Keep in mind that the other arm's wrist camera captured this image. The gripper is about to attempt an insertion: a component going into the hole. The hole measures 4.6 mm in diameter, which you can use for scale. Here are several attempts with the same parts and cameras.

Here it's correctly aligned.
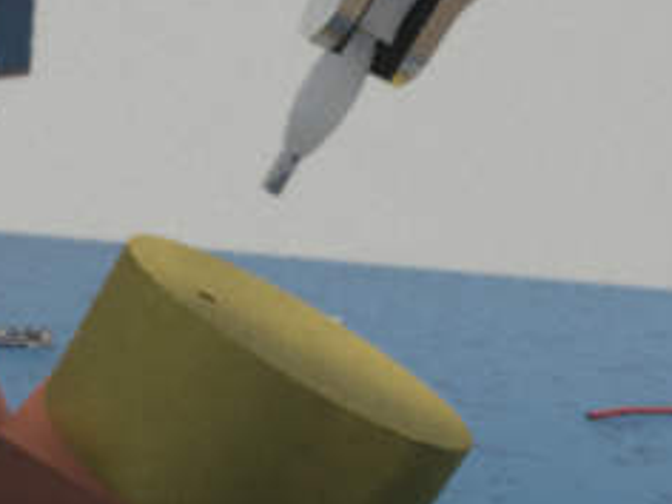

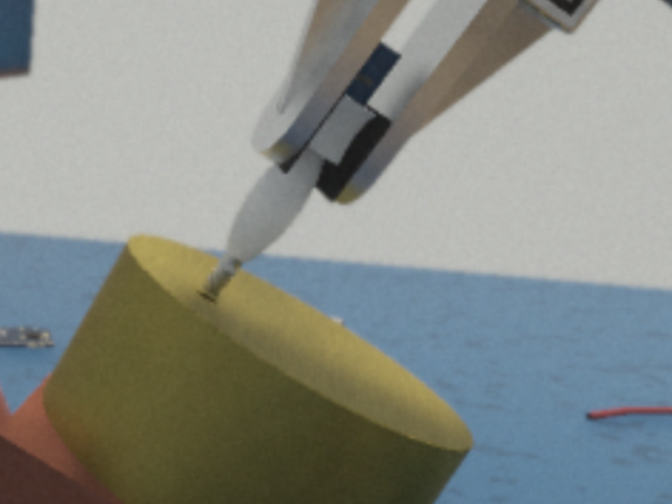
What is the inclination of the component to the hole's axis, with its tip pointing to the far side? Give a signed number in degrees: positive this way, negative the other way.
1
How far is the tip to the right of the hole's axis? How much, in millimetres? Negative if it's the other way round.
0
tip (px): (209, 291)
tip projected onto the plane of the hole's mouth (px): (206, 296)

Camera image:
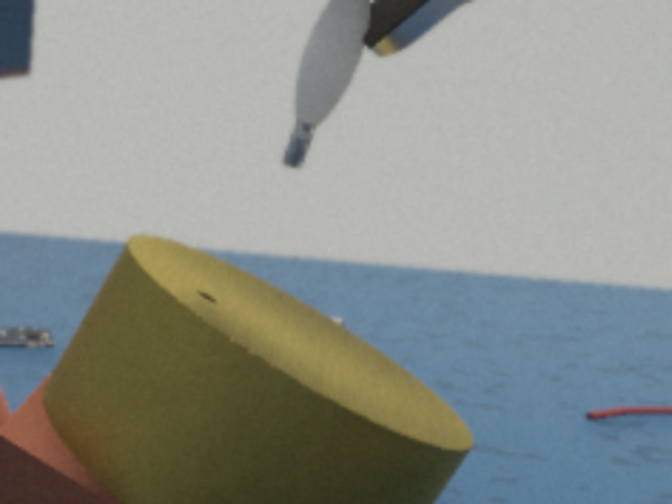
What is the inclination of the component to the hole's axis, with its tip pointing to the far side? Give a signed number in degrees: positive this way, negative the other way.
7
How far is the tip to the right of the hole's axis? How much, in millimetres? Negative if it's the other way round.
1
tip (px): (291, 165)
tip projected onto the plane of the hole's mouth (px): (209, 301)

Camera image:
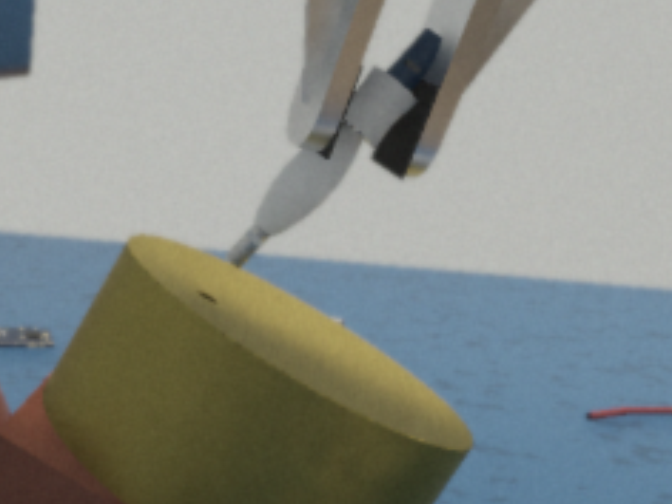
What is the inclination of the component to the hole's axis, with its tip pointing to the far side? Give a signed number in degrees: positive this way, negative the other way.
-5
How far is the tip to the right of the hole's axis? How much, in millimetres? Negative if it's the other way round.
1
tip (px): (231, 262)
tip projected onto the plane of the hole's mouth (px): (210, 298)

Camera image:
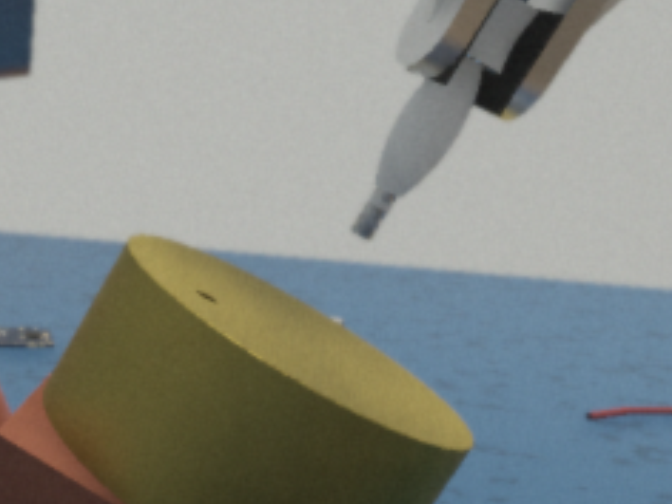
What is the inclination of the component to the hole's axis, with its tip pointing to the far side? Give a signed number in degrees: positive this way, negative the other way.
0
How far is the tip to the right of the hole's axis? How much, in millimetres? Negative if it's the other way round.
18
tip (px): (359, 235)
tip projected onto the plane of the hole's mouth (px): (279, 364)

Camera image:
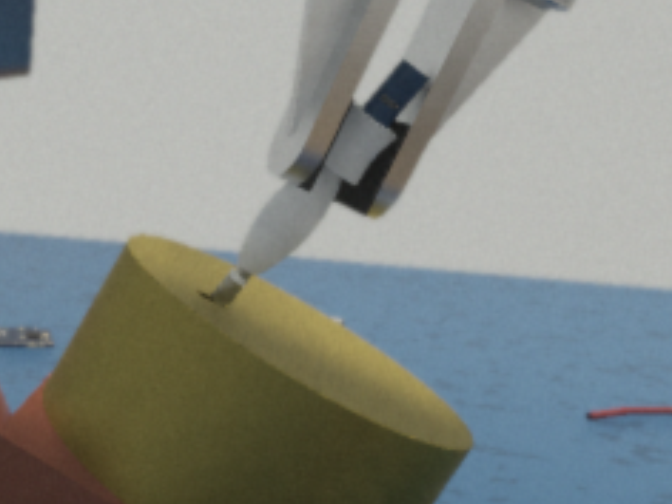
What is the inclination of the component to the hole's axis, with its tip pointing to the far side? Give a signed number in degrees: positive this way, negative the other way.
6
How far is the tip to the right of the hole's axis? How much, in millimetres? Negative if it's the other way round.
2
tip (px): (218, 301)
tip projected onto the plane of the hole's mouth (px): (217, 303)

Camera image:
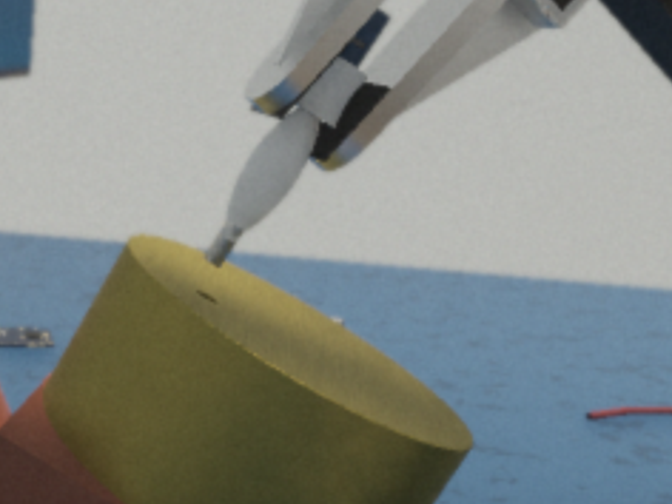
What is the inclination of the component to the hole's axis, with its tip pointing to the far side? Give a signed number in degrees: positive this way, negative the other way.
-3
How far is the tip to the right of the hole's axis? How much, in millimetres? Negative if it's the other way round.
-3
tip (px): (211, 262)
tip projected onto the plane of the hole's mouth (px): (195, 289)
